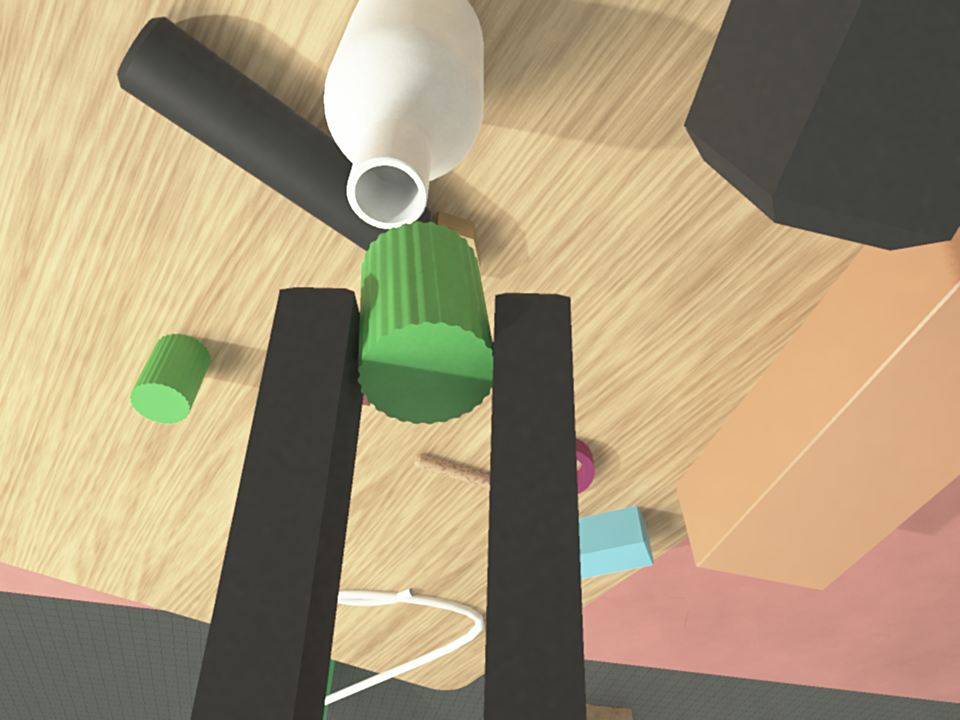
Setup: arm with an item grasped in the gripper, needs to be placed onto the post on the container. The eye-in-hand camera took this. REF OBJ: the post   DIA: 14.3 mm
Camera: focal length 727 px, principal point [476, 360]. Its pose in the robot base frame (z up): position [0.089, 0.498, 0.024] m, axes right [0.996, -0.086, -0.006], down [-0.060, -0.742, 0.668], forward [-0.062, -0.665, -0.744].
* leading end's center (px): [420, 272]
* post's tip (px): [387, 195]
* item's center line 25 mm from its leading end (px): [428, 376]
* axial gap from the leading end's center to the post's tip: 18.4 mm
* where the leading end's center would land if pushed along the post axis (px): [426, 214]
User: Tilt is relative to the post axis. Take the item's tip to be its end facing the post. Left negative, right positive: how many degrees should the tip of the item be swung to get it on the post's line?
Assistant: 6.1°
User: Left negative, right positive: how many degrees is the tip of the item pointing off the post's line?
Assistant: -6.1°
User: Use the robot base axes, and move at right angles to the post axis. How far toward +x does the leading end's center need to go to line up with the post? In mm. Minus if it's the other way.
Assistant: -6.5
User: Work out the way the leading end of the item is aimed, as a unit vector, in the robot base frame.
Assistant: [-0.11, 0.01, -0.99]
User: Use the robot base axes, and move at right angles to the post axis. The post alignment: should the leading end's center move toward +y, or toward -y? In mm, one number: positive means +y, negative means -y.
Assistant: 4.5
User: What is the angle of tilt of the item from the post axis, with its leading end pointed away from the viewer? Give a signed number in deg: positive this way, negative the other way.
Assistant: 1.3
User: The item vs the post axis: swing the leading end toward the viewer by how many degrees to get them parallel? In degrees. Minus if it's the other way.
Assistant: 1.3
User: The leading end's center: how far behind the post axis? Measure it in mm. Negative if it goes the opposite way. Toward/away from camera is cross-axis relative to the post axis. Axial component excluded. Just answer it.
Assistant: 2.5
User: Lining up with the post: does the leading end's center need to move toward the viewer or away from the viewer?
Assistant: toward
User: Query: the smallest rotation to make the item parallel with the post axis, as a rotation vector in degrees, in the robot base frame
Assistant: [0, -6, 0]
